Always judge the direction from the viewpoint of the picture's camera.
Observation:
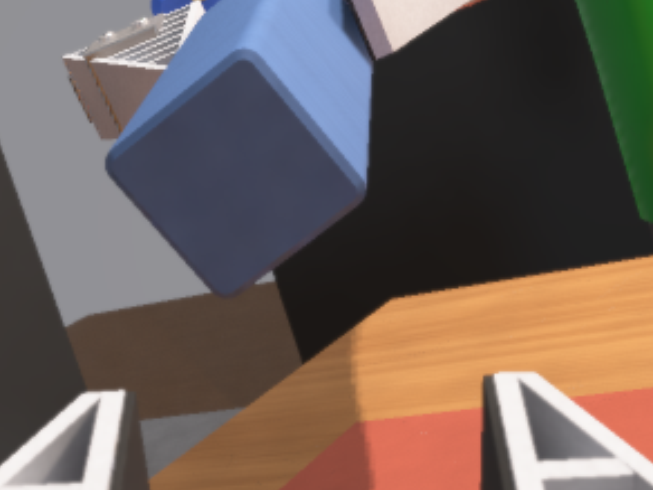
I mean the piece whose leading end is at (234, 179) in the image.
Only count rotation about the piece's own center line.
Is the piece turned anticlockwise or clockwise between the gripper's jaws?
anticlockwise
